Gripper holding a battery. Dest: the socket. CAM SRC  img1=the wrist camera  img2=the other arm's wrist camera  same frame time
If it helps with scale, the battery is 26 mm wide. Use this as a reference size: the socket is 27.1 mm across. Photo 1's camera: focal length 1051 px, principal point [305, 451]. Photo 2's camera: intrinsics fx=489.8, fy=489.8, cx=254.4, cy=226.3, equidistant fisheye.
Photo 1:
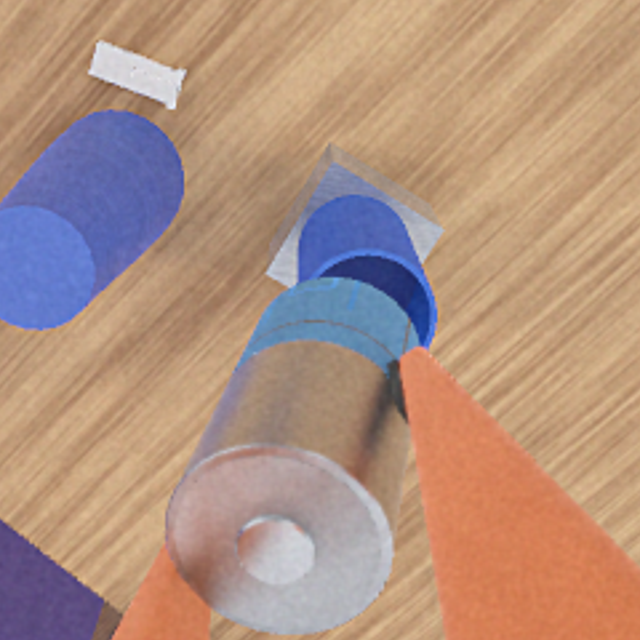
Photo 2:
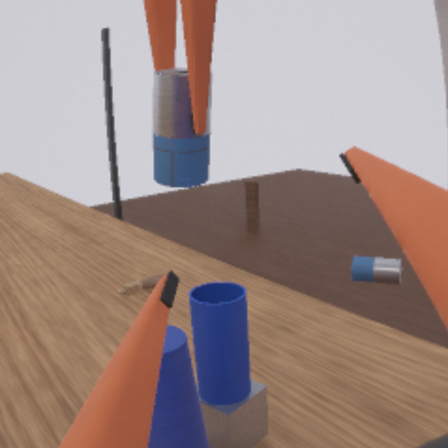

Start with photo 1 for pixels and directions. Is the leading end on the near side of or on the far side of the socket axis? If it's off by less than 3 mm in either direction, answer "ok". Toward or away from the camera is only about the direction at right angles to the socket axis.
Near side
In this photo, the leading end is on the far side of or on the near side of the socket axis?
Near side
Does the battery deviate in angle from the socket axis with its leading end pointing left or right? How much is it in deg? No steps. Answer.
10° right
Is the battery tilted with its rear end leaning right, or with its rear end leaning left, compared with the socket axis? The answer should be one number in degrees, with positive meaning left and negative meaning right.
+10
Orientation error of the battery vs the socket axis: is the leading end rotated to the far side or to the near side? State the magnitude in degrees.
5° to the near side
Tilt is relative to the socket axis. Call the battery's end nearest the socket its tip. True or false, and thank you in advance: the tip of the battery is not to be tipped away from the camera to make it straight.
False
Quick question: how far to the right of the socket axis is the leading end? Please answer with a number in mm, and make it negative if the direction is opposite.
-6.2
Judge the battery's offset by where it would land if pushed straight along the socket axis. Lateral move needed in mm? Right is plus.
6.2 mm
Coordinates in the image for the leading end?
[336, 356]
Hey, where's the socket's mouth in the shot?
[366, 319]
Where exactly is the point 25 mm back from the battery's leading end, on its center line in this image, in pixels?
[310, 437]
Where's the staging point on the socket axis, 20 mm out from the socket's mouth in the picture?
[371, 349]
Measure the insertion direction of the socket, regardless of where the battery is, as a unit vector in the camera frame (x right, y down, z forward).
[0.00, -0.41, 0.91]
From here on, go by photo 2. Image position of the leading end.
[181, 178]
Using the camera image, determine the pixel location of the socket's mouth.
[217, 292]
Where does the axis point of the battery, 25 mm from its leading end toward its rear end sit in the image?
[181, 126]
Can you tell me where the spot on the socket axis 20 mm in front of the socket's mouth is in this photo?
[215, 255]
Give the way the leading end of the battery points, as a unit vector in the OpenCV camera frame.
[-0.06, 0.90, 0.42]
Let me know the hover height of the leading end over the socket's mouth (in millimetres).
60.7
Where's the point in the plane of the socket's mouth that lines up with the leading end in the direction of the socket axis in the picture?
[190, 298]
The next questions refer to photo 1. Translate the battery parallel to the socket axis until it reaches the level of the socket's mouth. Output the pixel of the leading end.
[328, 261]
